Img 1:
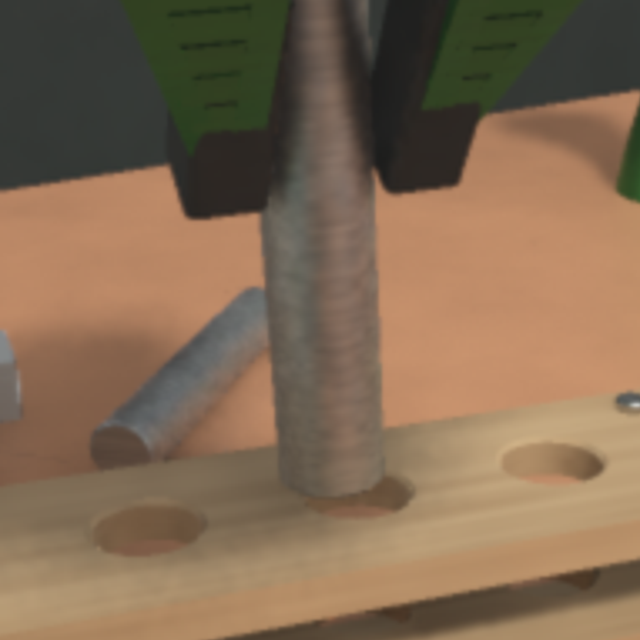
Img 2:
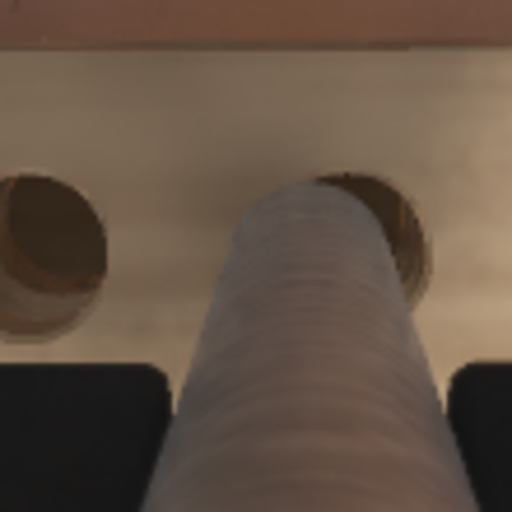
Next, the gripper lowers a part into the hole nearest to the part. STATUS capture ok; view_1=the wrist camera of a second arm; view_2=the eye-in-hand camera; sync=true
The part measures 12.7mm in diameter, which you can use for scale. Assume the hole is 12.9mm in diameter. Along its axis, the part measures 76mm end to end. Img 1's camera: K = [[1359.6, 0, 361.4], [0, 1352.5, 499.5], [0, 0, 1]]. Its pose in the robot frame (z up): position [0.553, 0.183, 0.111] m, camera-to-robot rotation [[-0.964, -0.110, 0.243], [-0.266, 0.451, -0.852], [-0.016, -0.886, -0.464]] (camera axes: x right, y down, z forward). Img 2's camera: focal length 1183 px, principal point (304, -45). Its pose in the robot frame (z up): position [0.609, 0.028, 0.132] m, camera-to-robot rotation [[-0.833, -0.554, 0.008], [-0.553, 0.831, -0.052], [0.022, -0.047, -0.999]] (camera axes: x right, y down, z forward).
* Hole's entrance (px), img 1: (357, 491)
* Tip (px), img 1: (332, 476)
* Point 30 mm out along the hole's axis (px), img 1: (352, 253)
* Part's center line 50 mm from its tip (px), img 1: (307, 45)
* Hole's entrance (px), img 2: (347, 254)
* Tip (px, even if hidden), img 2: (308, 262)
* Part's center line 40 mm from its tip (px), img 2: (309, 451)
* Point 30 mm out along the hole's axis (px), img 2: (378, 364)
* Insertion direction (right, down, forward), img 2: [-0.02, 0.05, 1.00]
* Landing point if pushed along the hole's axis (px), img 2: (308, 255)
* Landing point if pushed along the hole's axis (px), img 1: (332, 495)

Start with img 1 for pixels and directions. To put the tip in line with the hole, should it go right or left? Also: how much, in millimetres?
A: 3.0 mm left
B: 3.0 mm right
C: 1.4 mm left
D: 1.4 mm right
B

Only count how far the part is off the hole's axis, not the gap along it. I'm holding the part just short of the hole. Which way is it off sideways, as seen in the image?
Left.

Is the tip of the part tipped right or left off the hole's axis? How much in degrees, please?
Right, 1°

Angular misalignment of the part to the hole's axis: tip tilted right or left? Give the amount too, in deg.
Right, 1°

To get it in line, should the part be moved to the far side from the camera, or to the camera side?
To the far side from the camera, 1.0 mm.

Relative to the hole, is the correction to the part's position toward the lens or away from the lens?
Away from the lens

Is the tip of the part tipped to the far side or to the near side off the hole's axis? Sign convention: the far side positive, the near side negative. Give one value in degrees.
0
